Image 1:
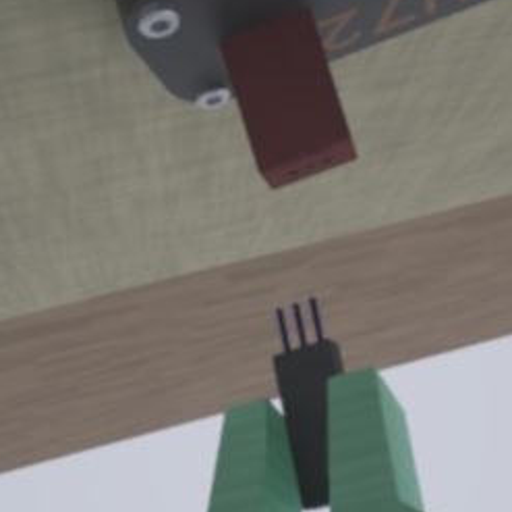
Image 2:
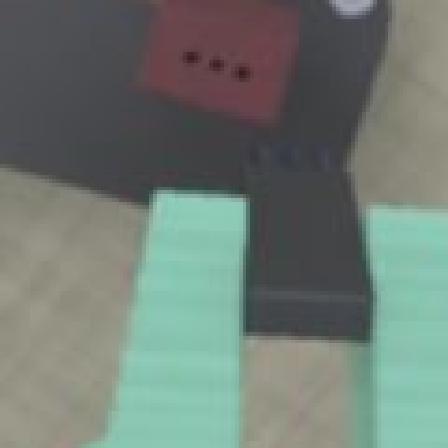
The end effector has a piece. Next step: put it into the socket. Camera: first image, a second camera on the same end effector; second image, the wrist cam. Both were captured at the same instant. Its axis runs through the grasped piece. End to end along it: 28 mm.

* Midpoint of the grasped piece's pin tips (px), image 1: (295,303)
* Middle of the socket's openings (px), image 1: (310,167)
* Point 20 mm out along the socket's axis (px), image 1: (352,302)
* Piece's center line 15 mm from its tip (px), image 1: (317,408)
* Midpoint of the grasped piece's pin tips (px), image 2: (290,155)
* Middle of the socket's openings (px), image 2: (216,66)
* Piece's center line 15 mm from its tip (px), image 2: (299,233)
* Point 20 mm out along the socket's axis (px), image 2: (208,115)
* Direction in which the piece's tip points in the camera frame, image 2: [-0.05, -0.45, 0.89]
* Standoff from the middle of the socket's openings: 17.9 mm
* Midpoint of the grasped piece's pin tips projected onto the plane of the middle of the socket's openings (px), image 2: (288,106)
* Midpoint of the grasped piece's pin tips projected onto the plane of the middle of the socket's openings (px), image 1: (257,181)

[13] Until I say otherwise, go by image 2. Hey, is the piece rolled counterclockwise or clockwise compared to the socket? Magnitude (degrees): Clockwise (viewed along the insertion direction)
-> 12° counterclockwise

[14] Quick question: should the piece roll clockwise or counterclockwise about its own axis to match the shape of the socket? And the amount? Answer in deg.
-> 12° clockwise

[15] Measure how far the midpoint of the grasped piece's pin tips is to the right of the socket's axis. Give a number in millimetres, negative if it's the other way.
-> 6.6

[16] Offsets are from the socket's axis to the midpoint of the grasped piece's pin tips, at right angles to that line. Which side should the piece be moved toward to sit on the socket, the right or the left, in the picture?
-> left

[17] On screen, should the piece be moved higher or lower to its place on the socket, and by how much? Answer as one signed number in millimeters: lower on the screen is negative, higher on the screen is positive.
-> +3.9 mm

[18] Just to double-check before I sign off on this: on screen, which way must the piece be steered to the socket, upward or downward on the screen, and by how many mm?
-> Upward, 3.9 mm

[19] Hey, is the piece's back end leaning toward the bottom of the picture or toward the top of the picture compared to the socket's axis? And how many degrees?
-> 8° down

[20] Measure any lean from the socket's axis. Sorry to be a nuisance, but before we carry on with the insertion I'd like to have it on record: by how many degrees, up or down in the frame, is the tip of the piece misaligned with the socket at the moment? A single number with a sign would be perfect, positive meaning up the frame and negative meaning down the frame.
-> +8°
